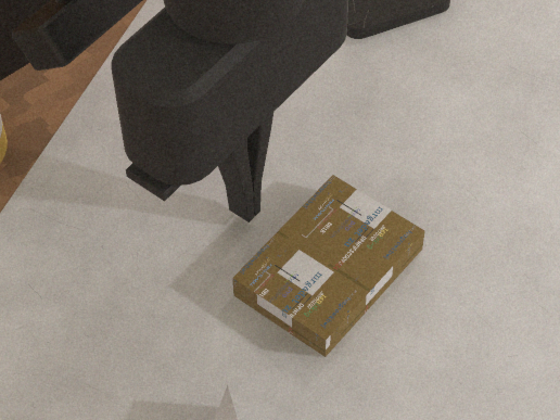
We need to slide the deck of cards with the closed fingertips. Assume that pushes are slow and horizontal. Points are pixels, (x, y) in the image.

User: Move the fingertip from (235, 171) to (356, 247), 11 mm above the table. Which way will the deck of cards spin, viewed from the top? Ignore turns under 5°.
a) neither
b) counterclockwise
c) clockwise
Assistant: c
